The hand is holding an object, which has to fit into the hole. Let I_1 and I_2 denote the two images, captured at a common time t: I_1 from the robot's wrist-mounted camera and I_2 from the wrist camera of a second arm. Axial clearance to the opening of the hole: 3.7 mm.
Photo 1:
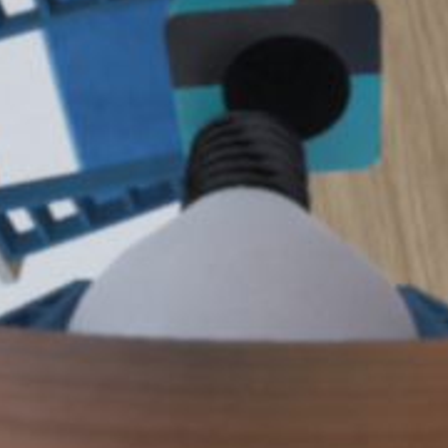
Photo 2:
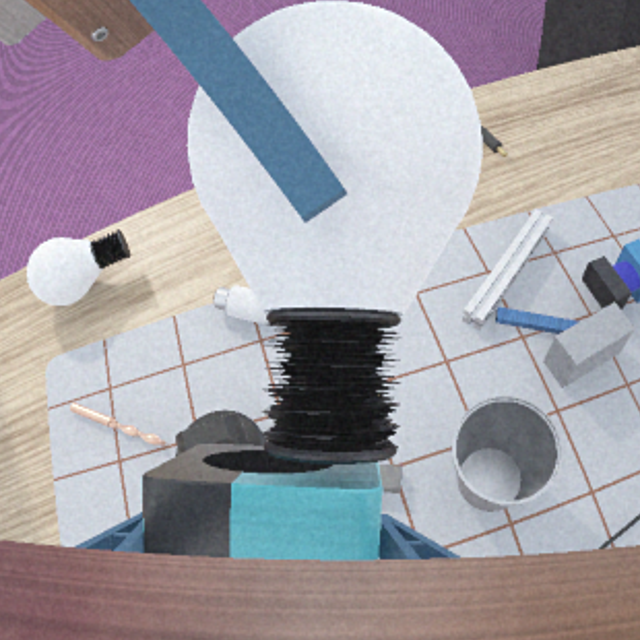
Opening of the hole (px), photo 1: [286, 92]
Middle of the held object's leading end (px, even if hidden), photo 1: [246, 155]
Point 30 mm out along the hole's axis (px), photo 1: [292, 185]
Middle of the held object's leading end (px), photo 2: [330, 452]
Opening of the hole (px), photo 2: [268, 460]
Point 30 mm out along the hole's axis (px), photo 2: [271, 314]
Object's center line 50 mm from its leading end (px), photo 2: [334, 187]
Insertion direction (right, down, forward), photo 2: [-0.02, 1.00, 0.04]
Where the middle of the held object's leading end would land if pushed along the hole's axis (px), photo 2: [329, 472]
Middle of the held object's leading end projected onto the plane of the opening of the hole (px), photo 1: [246, 145]

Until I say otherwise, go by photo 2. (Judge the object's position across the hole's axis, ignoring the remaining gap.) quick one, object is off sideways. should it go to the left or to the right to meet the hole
to the left

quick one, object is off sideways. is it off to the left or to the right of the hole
to the right

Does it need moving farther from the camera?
Yes.

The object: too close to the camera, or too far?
Too close

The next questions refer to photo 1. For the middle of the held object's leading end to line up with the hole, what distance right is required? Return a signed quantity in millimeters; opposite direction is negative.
+9

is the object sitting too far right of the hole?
no

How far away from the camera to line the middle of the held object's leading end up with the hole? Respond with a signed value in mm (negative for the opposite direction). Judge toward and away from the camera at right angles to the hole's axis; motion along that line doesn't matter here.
-14
